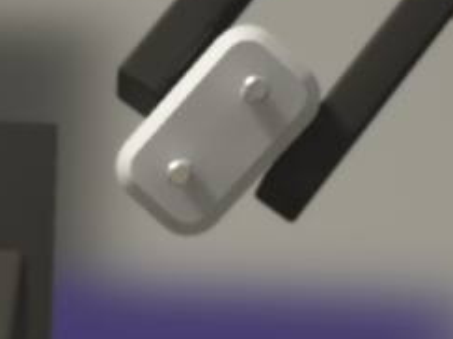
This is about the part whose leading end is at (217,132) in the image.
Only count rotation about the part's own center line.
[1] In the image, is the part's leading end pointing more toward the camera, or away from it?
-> toward
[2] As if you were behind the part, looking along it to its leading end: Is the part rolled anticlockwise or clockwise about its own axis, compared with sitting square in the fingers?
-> anticlockwise
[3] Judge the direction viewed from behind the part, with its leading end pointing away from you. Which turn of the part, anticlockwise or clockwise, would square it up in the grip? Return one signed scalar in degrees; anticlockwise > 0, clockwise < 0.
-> -6
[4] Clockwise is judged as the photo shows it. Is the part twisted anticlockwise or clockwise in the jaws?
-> clockwise
